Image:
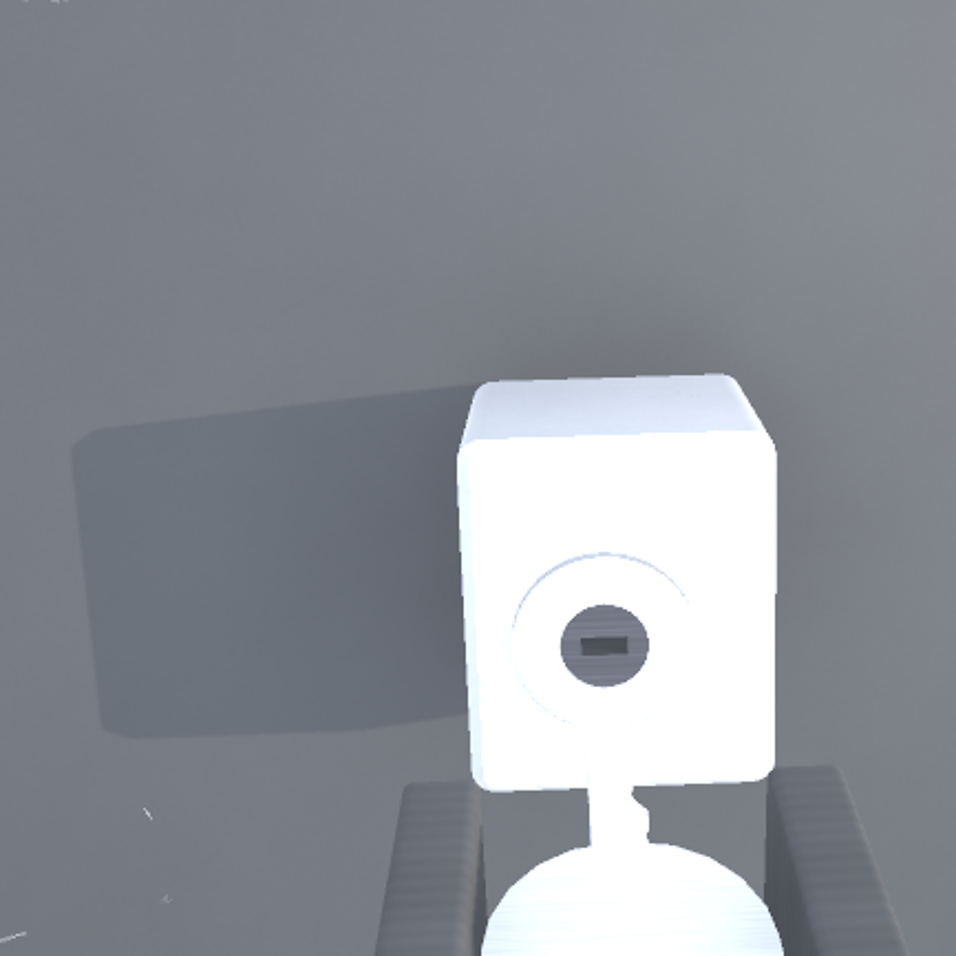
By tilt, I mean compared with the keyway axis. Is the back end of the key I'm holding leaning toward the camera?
No.
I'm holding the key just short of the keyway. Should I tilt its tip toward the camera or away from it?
Away from the camera.
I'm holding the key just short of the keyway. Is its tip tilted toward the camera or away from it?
Toward the camera.
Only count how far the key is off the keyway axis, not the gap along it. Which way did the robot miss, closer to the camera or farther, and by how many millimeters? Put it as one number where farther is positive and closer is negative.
-2.0 mm
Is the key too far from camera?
No
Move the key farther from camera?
Yes
